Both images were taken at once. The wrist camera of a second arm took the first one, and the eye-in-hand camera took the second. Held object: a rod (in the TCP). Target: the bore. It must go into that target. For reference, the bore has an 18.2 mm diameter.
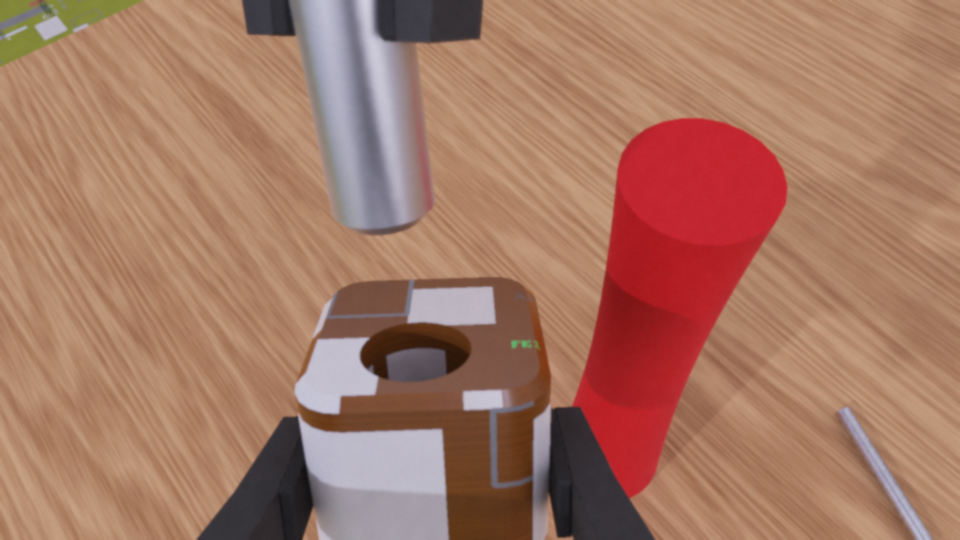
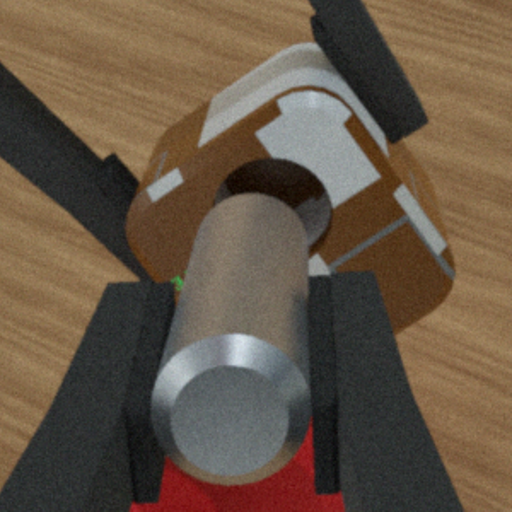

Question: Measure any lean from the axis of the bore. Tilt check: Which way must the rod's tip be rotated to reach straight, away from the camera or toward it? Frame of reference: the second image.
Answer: The tip must be rotated 5° toward the camera.

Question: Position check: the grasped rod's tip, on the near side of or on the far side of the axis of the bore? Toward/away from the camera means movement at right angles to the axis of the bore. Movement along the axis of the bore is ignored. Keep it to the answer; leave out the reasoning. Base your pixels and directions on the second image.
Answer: near side

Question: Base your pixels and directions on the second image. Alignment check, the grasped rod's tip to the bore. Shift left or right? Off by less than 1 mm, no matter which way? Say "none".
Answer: right

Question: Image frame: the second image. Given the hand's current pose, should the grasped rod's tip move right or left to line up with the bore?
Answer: right

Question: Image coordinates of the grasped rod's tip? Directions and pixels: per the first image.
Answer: (386, 218)

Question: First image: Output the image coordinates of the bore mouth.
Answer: (415, 350)

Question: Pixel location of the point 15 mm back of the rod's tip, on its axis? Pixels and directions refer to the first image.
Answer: (369, 114)

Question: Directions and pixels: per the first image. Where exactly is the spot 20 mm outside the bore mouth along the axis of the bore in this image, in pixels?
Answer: (407, 236)

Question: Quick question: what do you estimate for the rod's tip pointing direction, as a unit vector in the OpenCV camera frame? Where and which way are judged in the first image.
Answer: [0.08, 0.87, 0.49]

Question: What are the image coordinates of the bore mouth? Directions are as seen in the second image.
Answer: (272, 215)

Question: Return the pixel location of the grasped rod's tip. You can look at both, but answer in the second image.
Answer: (252, 243)

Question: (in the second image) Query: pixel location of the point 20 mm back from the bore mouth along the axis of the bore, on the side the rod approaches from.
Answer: (267, 270)

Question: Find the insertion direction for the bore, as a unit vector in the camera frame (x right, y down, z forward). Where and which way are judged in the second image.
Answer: [-0.02, -0.24, 0.97]

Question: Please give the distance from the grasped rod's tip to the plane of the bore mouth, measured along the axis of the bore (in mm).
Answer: 25.4

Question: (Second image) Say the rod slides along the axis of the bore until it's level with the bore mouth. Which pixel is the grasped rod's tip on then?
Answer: (260, 176)

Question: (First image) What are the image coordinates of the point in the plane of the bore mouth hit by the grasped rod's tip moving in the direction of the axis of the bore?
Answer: (399, 371)

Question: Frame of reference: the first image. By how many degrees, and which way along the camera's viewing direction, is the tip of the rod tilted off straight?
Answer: 3° away from the camera
